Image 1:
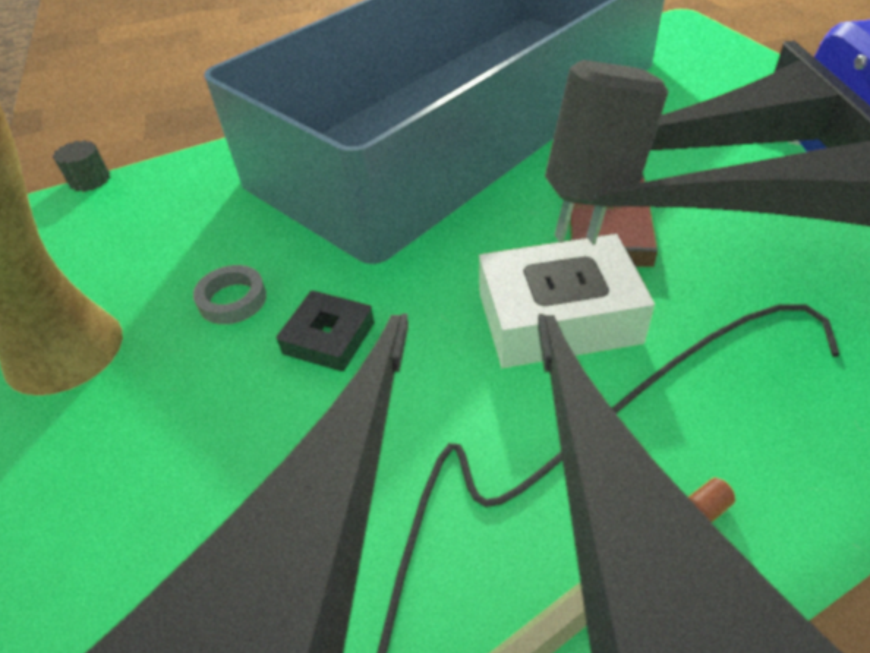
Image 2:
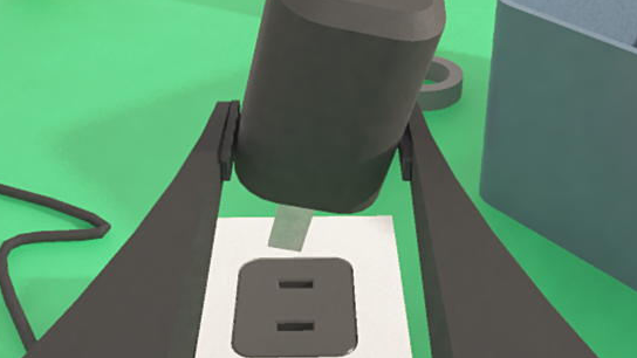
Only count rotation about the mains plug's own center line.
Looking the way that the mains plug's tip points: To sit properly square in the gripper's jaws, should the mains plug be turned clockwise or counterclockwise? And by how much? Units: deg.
counterclockwise, 2 degrees
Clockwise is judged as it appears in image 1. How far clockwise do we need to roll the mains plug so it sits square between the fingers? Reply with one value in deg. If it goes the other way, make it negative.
-2
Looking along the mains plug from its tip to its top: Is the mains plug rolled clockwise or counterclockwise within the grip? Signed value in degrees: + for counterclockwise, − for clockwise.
2
